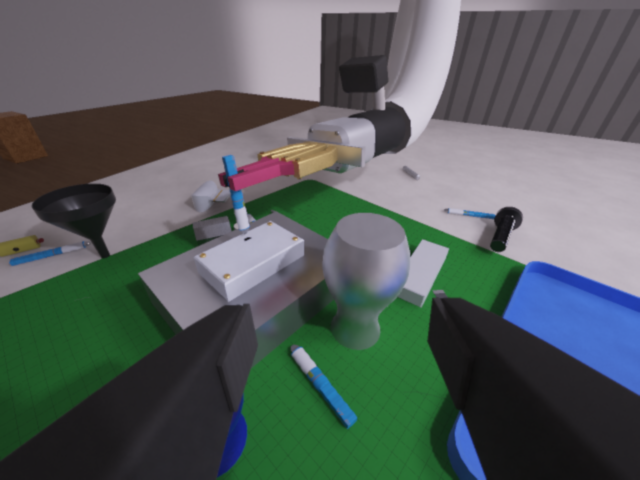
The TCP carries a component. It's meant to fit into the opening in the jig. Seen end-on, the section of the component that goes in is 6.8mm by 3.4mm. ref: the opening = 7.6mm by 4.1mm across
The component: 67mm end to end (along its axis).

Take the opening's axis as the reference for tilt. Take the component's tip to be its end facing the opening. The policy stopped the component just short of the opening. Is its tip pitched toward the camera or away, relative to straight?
Its tip is pitched toward the camera.

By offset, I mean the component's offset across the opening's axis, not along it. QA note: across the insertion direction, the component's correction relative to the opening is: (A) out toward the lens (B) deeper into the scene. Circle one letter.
A

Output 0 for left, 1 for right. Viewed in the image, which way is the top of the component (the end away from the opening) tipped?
0
